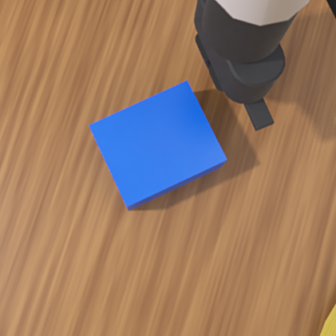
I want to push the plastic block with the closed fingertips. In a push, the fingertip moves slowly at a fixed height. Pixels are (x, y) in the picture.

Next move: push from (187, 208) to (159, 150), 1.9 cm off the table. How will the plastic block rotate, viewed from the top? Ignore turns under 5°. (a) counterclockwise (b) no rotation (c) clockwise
b

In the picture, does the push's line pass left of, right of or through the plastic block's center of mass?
Through it
